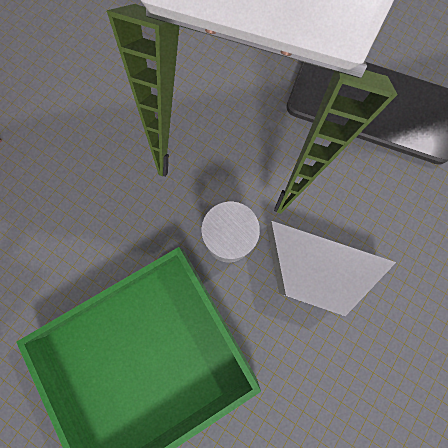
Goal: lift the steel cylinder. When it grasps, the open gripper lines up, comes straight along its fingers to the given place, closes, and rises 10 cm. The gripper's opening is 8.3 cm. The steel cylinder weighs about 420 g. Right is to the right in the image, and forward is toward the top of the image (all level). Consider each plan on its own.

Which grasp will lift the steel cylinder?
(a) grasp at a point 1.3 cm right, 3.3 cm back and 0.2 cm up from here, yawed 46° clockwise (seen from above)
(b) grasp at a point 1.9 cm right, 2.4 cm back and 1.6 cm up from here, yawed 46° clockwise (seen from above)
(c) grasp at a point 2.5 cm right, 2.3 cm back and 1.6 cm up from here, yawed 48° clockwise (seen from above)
(a)

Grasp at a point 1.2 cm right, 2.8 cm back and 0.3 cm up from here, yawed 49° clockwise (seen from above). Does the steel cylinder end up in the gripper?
Yes

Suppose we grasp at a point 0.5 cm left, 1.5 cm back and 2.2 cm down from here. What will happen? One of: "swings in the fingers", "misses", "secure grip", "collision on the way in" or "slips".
collision on the way in

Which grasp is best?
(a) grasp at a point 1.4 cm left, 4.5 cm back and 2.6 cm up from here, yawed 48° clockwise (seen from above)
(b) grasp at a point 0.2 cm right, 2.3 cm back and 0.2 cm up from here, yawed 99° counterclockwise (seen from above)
(b)

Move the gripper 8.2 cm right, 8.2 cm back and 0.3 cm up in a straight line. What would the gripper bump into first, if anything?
The steel cylinder

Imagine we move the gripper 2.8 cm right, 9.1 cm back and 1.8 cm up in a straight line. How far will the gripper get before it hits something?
All the way

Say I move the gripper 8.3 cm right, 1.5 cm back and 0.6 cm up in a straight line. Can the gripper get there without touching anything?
Yes
